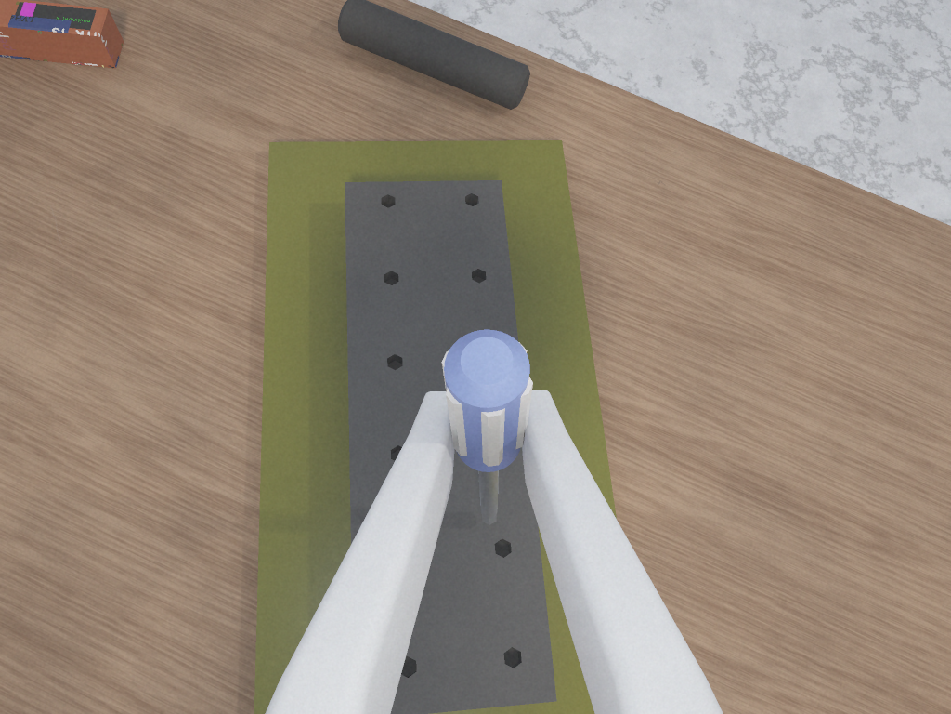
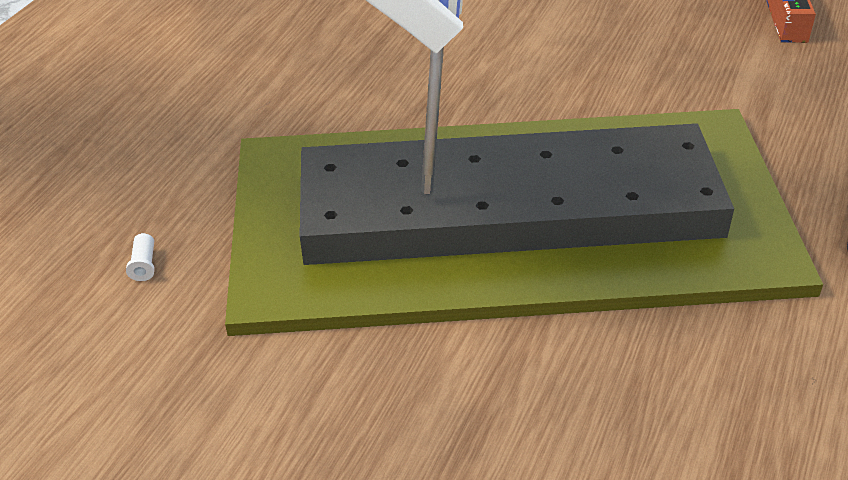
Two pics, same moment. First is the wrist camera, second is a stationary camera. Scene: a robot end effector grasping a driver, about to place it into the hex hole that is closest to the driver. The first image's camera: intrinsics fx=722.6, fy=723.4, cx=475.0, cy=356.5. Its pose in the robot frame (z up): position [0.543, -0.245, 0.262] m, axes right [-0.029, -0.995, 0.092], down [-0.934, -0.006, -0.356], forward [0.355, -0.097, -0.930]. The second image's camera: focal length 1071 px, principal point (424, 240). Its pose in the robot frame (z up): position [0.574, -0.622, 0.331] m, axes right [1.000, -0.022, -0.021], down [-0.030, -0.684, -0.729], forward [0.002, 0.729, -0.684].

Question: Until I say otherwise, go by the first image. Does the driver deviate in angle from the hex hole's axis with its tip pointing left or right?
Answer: right

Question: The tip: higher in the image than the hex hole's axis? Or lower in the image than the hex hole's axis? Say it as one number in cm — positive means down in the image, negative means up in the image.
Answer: -0.88

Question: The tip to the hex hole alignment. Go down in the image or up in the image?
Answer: down

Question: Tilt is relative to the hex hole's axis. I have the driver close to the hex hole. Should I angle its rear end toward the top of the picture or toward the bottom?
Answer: Bottom

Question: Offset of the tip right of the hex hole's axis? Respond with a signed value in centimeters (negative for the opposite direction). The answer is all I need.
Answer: -0.51
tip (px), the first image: (489, 517)
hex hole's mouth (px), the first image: (503, 548)
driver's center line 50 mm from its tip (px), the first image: (488, 472)
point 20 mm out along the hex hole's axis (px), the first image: (511, 540)
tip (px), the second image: (426, 191)
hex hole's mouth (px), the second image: (406, 210)
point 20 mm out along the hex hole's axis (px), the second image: (405, 174)
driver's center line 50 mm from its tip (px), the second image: (434, 89)
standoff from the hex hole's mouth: 0.60 cm
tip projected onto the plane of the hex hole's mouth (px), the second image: (427, 202)
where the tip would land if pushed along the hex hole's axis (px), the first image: (487, 520)
